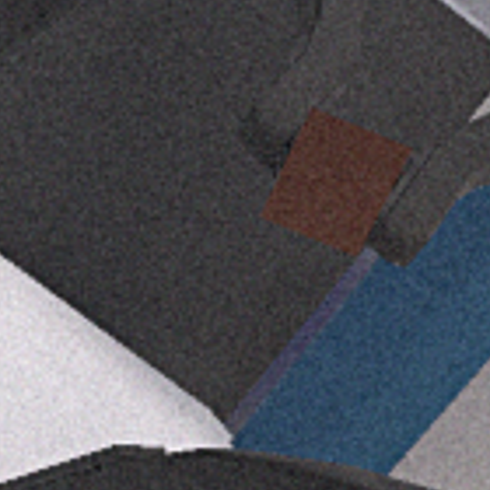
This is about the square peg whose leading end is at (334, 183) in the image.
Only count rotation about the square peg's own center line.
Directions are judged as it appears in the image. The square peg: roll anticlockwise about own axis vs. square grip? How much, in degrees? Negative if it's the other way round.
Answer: +14
